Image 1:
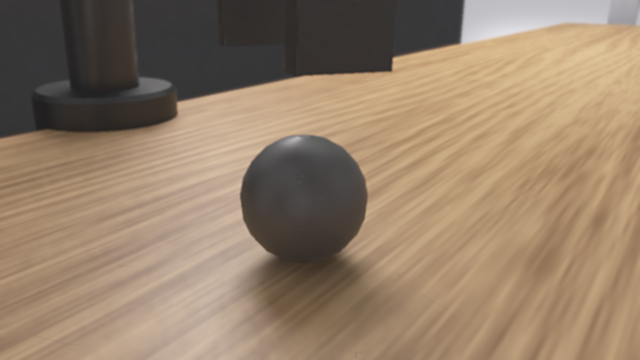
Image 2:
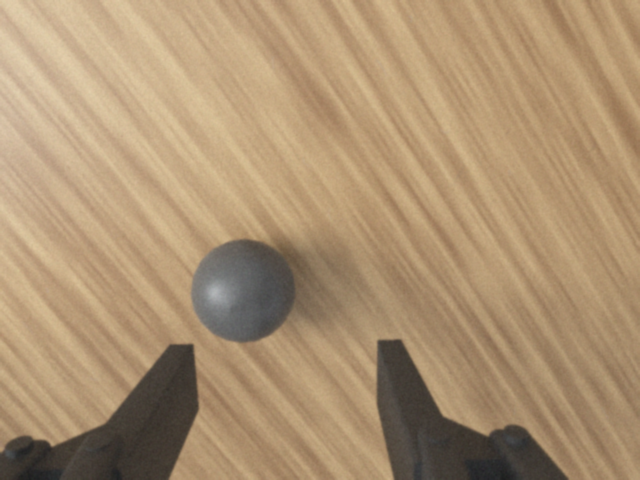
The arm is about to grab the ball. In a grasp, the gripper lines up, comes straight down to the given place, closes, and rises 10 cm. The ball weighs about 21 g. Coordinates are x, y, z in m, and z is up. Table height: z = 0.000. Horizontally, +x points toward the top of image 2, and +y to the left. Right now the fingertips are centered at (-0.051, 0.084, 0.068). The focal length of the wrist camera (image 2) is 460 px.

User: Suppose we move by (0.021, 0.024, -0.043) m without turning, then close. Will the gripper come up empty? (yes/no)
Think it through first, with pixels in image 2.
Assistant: Open fingertips: (159, 269) and (301, 266)
Their height above the table: 0.024 m
Way in: clear.
The fingers overlap it by 0.017 m from their tips.
Width at the pads: 0.039 m
Once gripped, the pads press on it about 10° from head-on.
Weight: about 21 g
Center of mass: (244, 290), 0.009 m horizontally from the middle of where it's gripped
The pads can hold that.
Answer: no

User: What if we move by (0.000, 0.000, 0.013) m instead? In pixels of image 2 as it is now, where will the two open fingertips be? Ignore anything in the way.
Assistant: (184, 402) and (383, 398)

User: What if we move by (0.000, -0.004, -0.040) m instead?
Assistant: (232, 324) and (372, 321)

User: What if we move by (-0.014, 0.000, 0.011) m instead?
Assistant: (189, 441) and (380, 437)

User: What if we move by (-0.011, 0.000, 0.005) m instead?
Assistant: (195, 420) and (377, 416)
